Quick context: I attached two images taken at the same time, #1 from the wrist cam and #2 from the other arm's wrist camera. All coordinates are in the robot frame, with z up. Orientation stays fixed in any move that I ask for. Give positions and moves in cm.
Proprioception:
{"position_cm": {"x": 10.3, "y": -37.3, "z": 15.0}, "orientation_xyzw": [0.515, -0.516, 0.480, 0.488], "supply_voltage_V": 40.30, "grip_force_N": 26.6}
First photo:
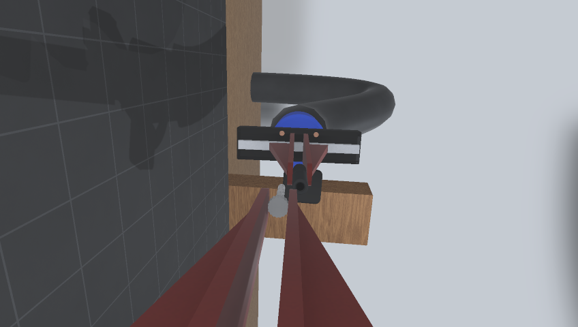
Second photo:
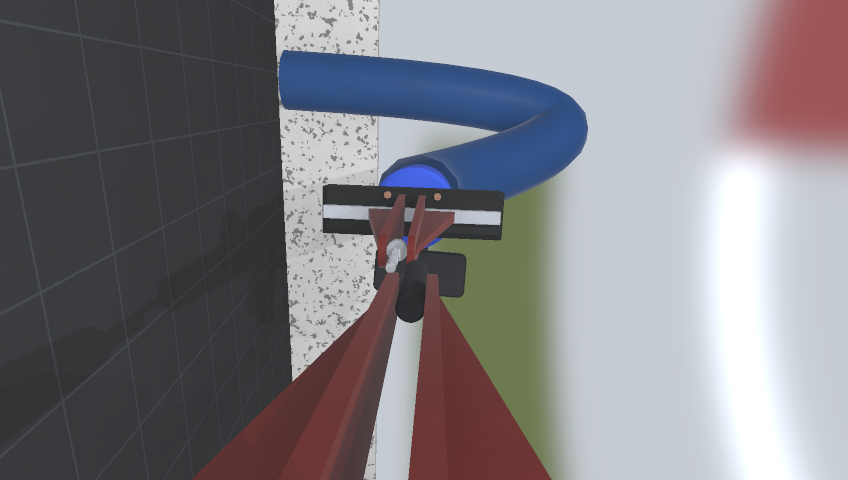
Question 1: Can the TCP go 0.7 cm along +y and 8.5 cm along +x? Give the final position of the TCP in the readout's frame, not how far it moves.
{"x": 18.8, "y": -36.6, "z": 15.0}
